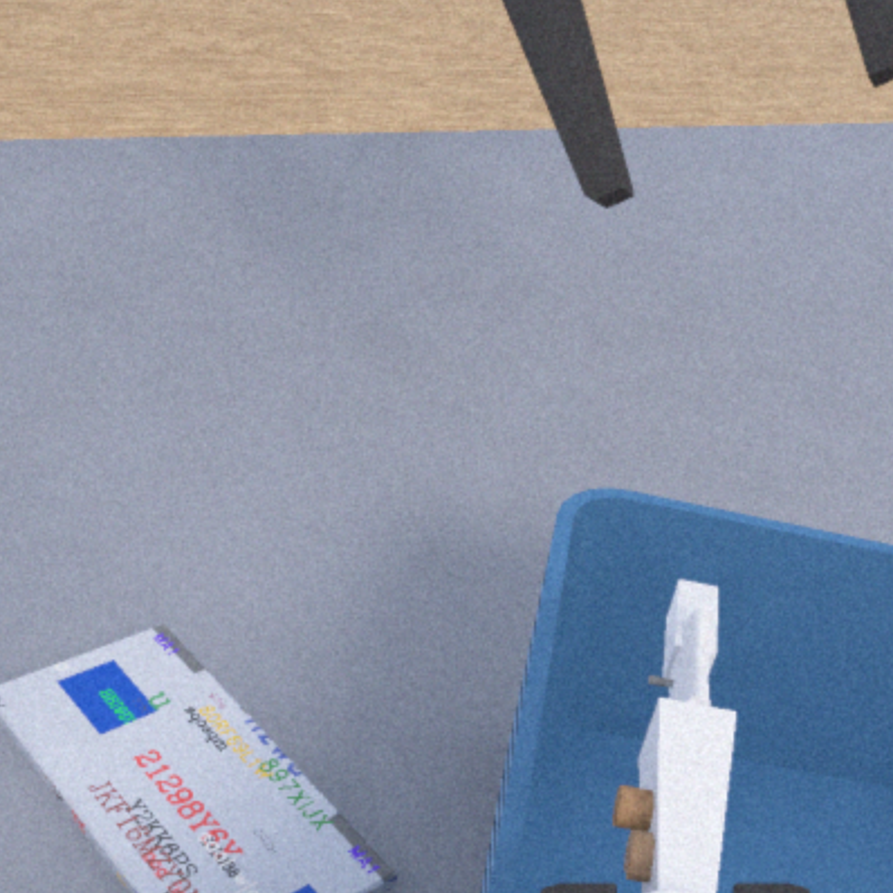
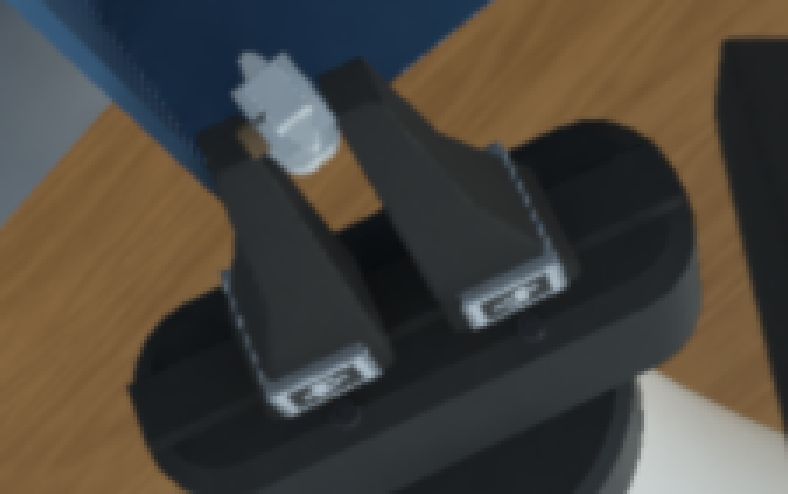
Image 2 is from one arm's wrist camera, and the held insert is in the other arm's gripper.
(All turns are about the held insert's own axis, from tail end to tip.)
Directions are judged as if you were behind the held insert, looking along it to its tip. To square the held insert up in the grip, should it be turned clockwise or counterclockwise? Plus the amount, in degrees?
counterclockwise, 14 deg
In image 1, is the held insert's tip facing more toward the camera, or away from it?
away
